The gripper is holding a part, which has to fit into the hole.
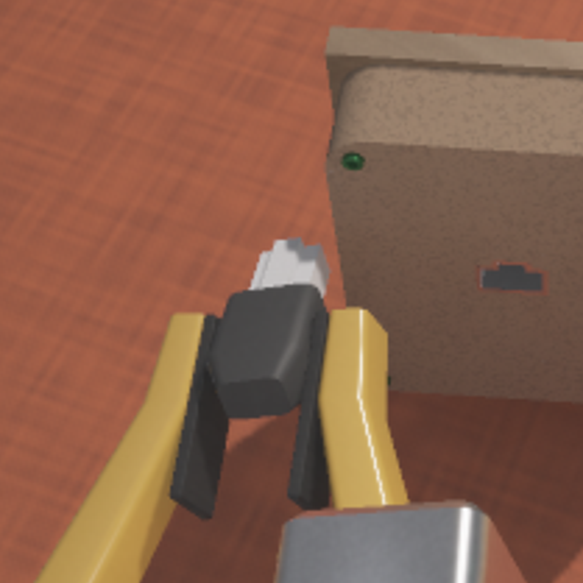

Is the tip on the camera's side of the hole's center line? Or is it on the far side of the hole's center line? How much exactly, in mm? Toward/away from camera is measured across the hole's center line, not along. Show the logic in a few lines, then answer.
Tip at [296, 261], hole at [512, 280]
Gap along the axis ≈ 7.5 mm
Pushed straight in, it lands at [303, 228]
Its miss has a component of 23.9 px towards the camera
Scale that way ≈ 2.74 px/mm
Offset = 23.9 / 2.74 = 8.7 mm
So: camera's side, 8.7 mm
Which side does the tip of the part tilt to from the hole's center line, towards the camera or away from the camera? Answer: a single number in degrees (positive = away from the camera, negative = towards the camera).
+19
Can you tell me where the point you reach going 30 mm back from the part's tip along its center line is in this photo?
[263, 368]
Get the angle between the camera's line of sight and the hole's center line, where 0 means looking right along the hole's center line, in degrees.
58°
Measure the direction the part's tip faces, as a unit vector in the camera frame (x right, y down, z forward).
[0.04, -0.51, 0.86]
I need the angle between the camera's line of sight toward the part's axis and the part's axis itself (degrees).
40°
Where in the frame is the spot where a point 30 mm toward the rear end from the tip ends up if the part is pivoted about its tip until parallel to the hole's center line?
[268, 404]
